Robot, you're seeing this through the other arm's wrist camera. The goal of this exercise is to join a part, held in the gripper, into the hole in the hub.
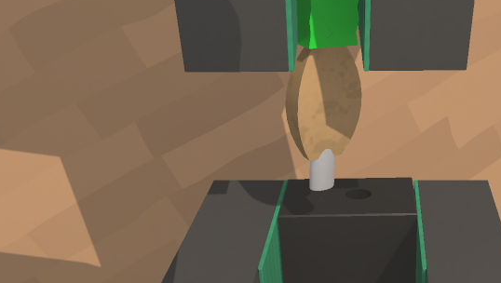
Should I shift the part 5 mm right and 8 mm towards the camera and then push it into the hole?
No. That move goes the wrong way. Swing the part's back end 4° left and 7° towards the camera, pivoting on its tip. Roll it 34° clockwise, as seen from its back end. Move the part 5 mm right and 8 mm away from the camera. Then guide it straight in.
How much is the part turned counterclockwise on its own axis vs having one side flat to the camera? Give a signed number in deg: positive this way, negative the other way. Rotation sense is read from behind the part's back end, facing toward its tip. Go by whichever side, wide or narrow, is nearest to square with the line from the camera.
30
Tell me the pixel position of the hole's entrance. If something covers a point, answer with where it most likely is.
(358, 194)
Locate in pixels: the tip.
(321, 186)
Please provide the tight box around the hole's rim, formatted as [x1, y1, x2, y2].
[345, 189, 371, 199]
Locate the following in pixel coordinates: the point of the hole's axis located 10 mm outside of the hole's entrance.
(357, 138)
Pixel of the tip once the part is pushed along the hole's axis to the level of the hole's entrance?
(323, 224)
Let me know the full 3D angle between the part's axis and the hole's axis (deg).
8°
